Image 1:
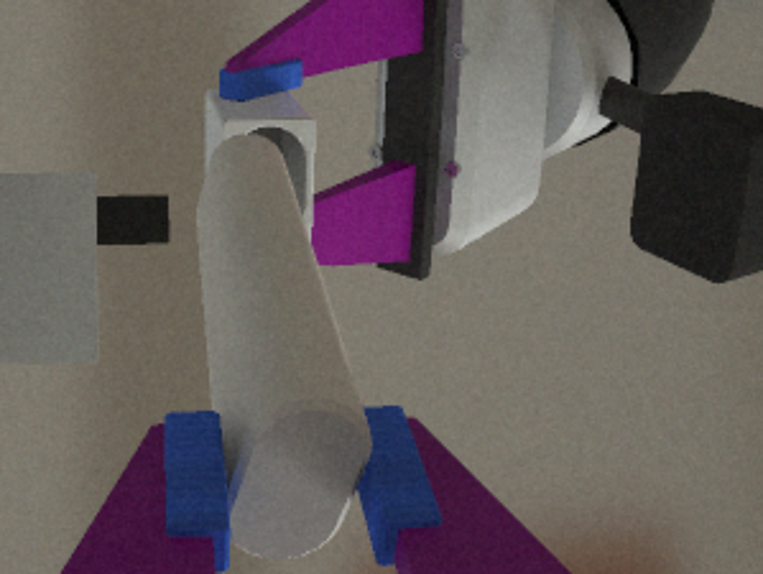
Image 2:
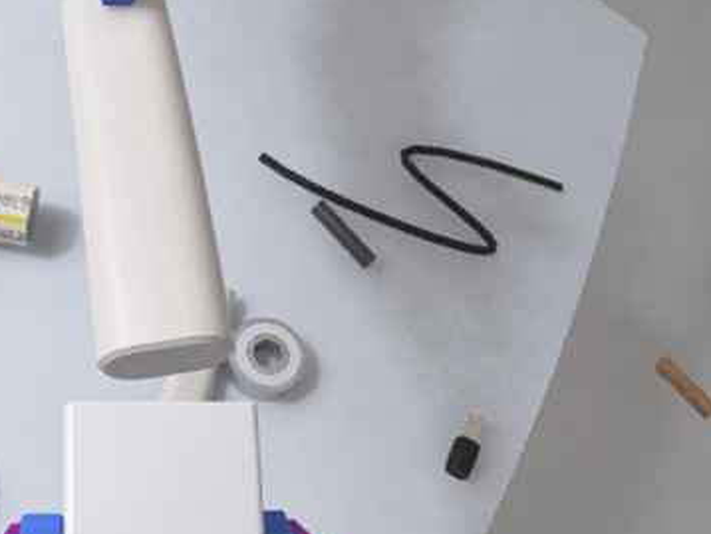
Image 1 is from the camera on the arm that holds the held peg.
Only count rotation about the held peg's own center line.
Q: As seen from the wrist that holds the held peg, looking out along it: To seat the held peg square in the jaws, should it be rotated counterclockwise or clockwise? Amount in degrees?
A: 14.1 degrees counterclockwise
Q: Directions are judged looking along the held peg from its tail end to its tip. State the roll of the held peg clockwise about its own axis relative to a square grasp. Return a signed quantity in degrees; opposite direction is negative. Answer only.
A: 14.1
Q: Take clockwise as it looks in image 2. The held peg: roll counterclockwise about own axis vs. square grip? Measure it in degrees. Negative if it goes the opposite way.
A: 14.1
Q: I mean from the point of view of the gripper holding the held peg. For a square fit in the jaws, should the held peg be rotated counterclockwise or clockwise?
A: counterclockwise
